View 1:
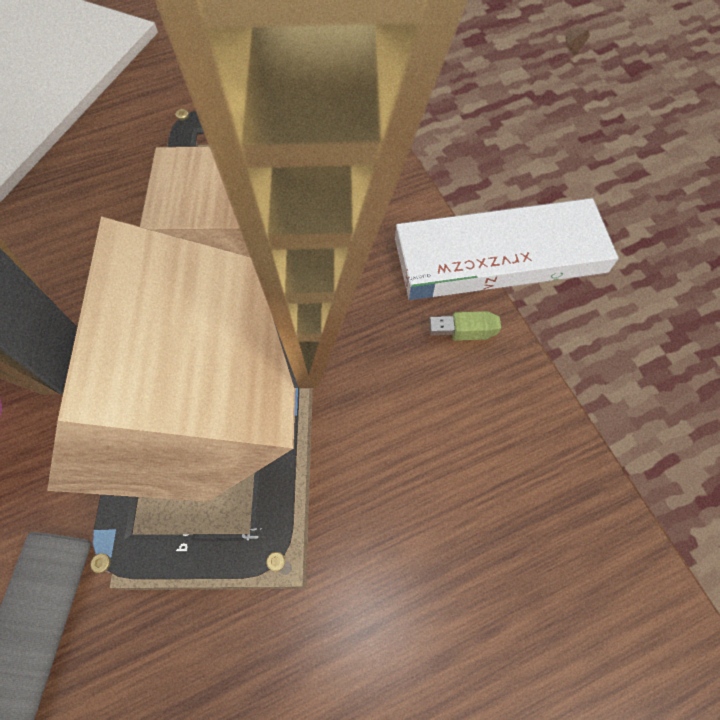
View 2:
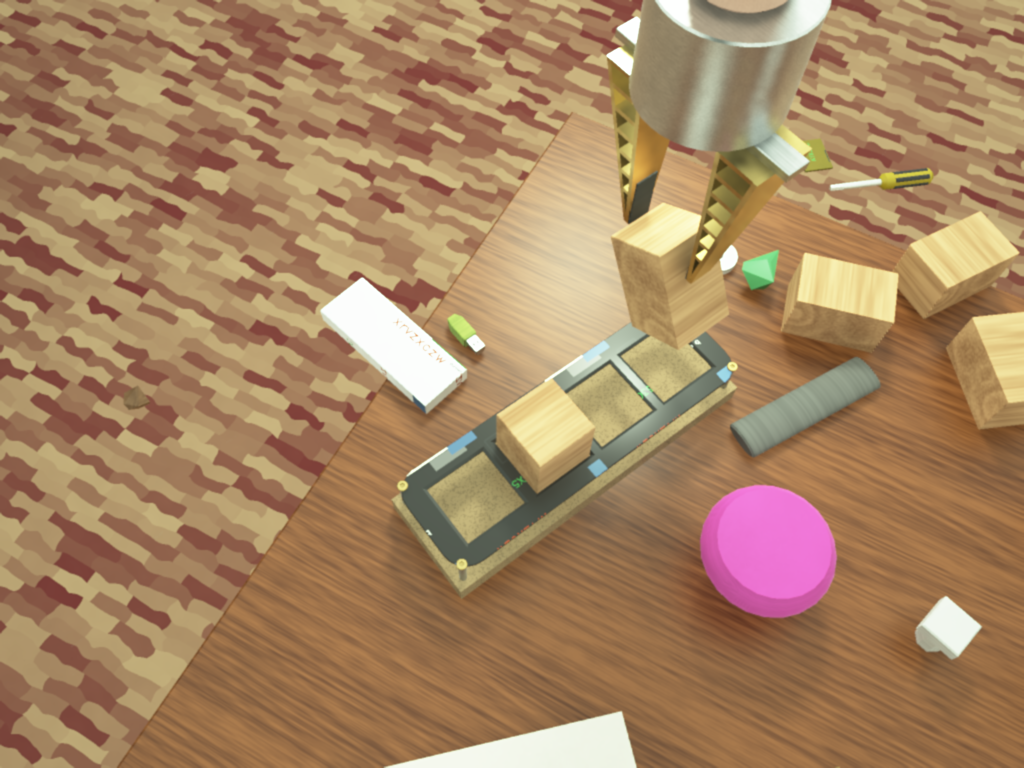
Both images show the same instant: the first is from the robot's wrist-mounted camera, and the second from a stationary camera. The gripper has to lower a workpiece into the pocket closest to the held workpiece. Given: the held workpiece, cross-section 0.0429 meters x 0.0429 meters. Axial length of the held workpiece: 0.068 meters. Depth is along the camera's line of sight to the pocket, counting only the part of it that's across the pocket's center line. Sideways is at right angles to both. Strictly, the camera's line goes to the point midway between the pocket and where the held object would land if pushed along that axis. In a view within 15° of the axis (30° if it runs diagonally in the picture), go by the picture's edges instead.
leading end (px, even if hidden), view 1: (143, 424)
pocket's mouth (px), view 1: (196, 474)
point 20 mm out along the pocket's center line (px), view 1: (181, 461)
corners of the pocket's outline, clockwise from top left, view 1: (148, 421), (257, 420), (249, 533), (130, 534)
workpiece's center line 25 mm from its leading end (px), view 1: (158, 398)
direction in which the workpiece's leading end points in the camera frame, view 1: [-0.48, 0.37, 0.80]
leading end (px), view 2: (680, 321)
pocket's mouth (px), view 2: (666, 360)
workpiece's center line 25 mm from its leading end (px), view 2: (673, 288)
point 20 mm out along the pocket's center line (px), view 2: (671, 346)
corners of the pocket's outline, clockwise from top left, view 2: (620, 355), (668, 321), (712, 366), (663, 401)
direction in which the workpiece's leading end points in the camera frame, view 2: [0.27, 0.75, 0.60]
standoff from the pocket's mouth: 55.2 mm
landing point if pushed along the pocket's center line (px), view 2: (665, 363)
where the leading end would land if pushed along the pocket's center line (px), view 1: (194, 469)

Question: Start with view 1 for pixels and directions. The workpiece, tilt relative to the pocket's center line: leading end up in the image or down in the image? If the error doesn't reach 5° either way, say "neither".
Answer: neither

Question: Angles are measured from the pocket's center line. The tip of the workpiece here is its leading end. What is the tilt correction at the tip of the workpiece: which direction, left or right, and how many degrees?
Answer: Right, 29°

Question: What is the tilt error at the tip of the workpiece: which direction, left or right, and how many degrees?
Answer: Left, 29°

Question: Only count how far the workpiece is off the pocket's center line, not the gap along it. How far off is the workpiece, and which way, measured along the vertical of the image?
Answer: 1.9 mm toward the top

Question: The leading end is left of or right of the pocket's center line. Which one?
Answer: left

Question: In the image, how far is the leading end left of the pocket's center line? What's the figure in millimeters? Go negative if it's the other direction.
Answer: 1.2

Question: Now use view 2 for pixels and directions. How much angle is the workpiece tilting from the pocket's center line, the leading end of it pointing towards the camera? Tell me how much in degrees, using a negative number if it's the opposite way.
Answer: 17

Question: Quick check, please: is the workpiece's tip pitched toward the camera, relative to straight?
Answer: Yes

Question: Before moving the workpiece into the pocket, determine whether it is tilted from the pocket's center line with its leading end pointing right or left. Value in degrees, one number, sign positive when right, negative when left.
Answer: 24

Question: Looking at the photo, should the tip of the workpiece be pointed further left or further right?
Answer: It should be pointed further left.

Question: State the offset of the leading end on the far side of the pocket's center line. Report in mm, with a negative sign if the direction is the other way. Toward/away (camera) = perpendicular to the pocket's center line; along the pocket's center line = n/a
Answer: -2.3

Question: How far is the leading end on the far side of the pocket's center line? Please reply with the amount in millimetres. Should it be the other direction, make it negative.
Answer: -2.3
